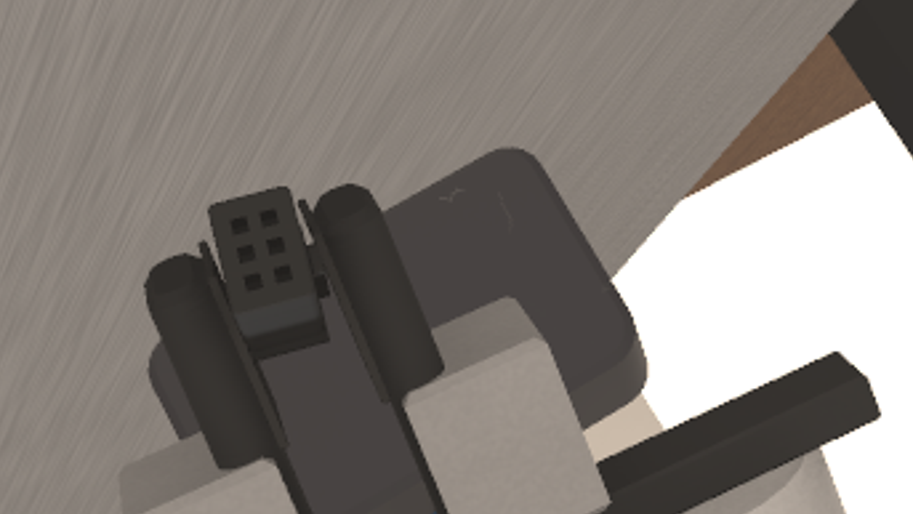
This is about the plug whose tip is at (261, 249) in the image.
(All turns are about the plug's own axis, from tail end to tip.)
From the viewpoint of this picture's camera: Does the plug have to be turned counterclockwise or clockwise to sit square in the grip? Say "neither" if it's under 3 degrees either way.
Counterclockwise

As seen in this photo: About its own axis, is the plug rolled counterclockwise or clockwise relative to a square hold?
Clockwise

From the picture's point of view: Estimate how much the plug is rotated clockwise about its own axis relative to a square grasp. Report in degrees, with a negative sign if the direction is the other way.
8

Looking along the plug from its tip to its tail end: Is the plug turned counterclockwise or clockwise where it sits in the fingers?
Clockwise
